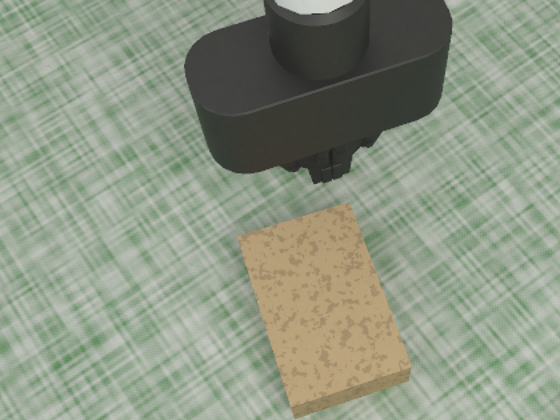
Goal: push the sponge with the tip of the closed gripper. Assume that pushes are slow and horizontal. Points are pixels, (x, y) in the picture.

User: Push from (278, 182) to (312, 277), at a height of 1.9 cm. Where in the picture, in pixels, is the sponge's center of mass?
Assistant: (322, 308)

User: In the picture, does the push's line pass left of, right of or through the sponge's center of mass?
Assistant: Through it

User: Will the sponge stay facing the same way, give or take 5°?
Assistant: Yes
